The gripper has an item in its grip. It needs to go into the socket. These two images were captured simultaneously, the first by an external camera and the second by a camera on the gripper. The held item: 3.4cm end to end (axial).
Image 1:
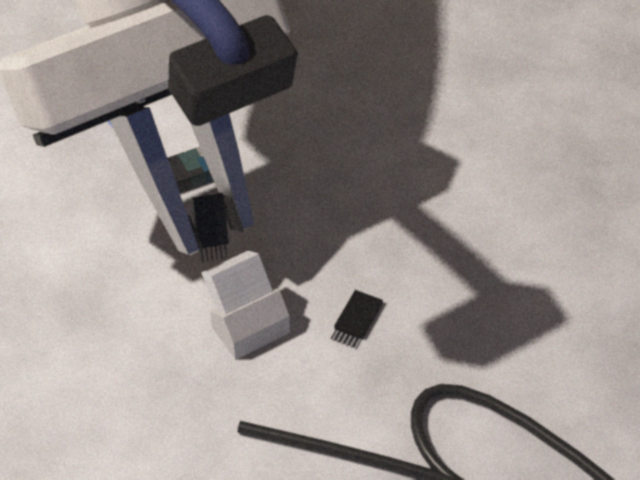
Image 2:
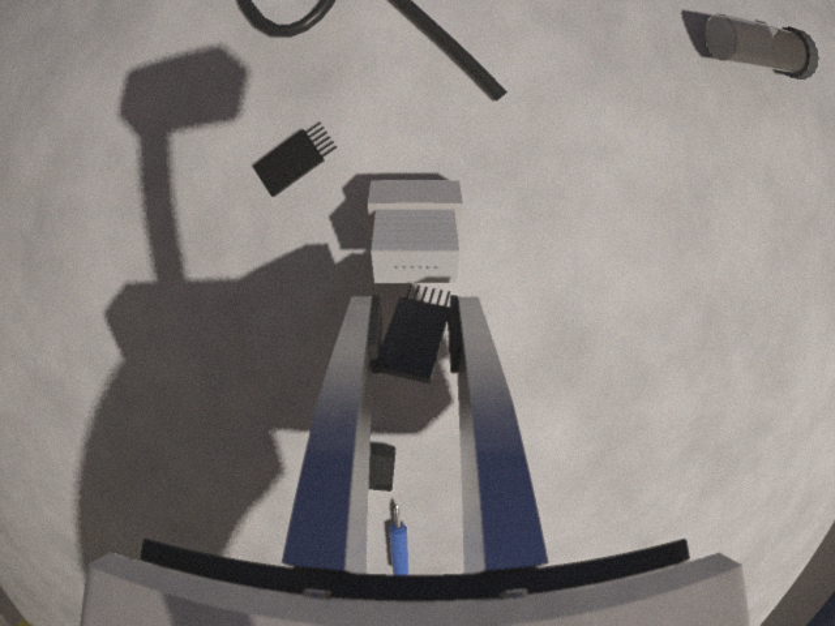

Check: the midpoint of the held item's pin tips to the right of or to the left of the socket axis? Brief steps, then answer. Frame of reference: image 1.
Leading end at (214, 260), socket at (229, 263)
Gap along the axis ≈ 2.9 mm
Pushed straight in, it lands at (216, 265)
Its miss has a component of 13.0 px to the left
Scale that way ≈ 1.98 px/mm
Offset = 13.0 / 1.98 = 6.6 mm
Answer: Left

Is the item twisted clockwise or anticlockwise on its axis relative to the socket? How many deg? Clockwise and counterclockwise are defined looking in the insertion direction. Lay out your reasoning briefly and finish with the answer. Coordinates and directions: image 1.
Across its leading end, its midline runs from (202, 262) to (227, 258)
Matched to the socket, that would run from (202, 262) to (227, 258)
So it's rolled about 0°
Answer: 0 degrees

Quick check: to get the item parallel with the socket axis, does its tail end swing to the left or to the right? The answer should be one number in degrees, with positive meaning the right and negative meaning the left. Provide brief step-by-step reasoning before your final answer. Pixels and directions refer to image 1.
Leading end at (214, 260)
30 mm back along its center line: (207, 202)
If it were straight, that would be at (193, 206)
The difference has a component of 14.7 px to the right
At about 1.99 px/mm, that's 14.7 / 1.99 = 7.4 mm
Its tail end leans asin(7.4 / 30) = 14° that way, so its leading end points to the left
Answer: -14

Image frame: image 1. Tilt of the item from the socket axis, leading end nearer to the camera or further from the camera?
Nearer

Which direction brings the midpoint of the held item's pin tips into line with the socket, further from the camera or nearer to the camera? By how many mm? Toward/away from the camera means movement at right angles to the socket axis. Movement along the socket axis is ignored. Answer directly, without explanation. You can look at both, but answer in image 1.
Nearer, 5.1 mm
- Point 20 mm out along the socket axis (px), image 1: (215, 227)
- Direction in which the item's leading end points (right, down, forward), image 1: [0.11, 0.98, 0.16]
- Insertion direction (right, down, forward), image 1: [0.33, 0.91, 0.24]
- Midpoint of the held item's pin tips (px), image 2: (430, 288)
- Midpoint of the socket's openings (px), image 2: (415, 267)
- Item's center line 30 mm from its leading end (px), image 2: (405, 364)
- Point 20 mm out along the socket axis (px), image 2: (415, 317)
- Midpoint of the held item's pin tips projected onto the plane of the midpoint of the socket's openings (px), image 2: (429, 281)

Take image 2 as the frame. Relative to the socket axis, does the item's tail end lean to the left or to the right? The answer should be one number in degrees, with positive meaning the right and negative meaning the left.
-15

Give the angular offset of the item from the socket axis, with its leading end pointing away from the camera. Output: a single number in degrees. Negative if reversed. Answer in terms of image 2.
1

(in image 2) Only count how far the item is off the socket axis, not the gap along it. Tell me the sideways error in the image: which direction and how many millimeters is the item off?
Right, 4.7 mm
